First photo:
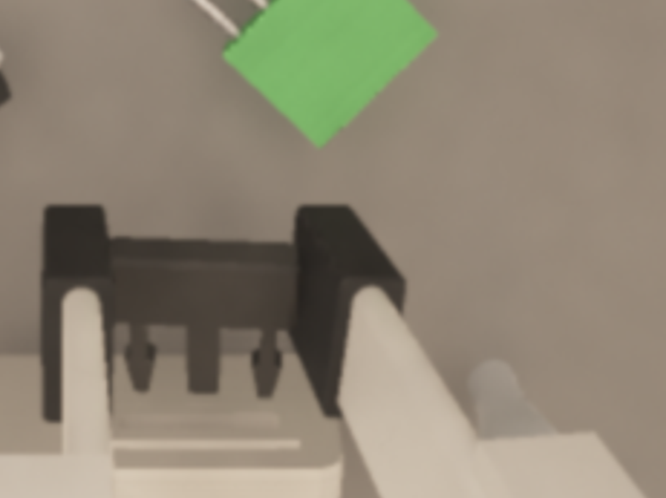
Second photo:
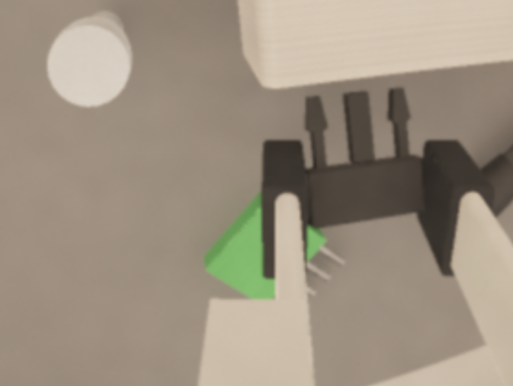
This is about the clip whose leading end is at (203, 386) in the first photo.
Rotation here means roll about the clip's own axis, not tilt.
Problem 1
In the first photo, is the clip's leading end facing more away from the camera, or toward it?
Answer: away
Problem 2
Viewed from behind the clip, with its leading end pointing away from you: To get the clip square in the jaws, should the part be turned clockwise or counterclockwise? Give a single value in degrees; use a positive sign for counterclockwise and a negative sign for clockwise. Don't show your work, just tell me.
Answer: 11
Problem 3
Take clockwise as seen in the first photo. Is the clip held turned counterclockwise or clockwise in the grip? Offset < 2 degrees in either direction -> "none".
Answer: clockwise
